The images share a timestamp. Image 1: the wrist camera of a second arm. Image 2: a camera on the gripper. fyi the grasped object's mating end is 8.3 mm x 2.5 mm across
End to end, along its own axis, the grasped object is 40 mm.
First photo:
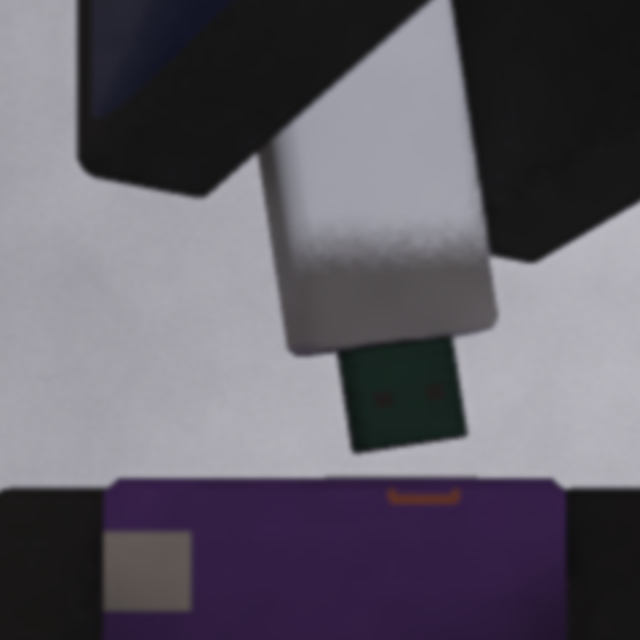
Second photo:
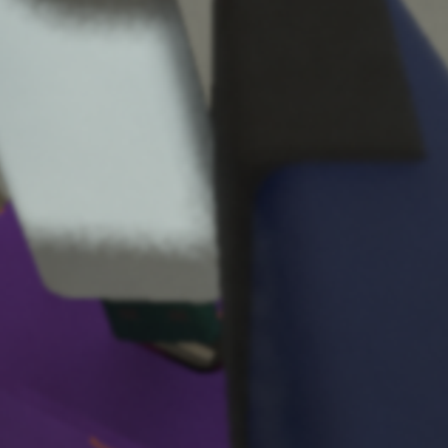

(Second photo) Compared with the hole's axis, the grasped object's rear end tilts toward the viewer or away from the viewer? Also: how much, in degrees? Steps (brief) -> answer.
If it were straight, the grasped object would be seen about 37° from end-on
It's seen about 42° from end-on
Its rear end leans 42 - 37 = 5° away from the viewer, so its leading end points toward the viewer
Final answer: Away, 5 degrees
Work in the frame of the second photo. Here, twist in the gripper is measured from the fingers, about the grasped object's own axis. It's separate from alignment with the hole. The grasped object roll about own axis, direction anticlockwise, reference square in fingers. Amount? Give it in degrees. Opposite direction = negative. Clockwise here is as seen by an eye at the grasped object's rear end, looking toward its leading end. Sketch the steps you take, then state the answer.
Across its leading end, its midline runs from [113, 329] to [222, 333]
Square in the fingers, that would run from [111, 340] to [223, 322]
So it's rolled about 13° clockwise
Final answer: -13
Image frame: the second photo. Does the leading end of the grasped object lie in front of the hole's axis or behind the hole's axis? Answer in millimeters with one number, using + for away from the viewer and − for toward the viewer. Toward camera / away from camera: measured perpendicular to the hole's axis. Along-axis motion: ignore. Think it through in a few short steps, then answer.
The second photo: leading end at [167, 331], hole at [172, 330]
The first photo: leading end at [410, 446], hole at [400, 477]
Let g be the gap along the axis, d the offset away from the second photo's camera, and s the offset to the right in the second photo
s ≈ -0.3 mm
In the second photo it looks 0.0 mm out along the axis: 0.6 g + 0.8 d = 0.0
In the first photo it looks 2.0 mm out along the axis: 1.0 g = 2.0
Solving: g = 2.0 mm, d = -1.5 mm
Final answer: -1.5
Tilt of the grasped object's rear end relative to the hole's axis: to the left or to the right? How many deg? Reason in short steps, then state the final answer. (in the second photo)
Leading end at [167, 331]
30 mm back along its center line: [62, 13]
If it were straight, that would be at [128, 26]
The difference has a component of 64.7 px to the left
At about 16.26 px/mm, that's 64.7 / 16.26 = 4.0 mm
Its rear end leans asin(4.0 / 30) = 8° that way, so its leading end points to the right
Final answer: Left, 8 degrees
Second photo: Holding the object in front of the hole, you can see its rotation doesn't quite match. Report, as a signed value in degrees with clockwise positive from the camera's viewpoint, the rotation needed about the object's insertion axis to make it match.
+19 degrees
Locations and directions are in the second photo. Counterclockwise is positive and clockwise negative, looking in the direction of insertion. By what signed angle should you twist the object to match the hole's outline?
-19°
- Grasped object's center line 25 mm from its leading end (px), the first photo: [354, 78]
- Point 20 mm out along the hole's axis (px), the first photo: [400, 183]
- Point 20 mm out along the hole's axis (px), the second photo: [148, 141]
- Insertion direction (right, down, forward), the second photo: [0.09, 0.81, 0.58]
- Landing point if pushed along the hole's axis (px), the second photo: [169, 349]
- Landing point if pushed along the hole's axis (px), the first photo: [410, 477]
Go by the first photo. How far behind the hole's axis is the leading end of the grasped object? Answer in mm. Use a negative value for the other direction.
-1.4
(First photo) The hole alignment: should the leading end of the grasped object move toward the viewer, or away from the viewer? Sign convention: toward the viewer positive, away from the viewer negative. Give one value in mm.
-1.4
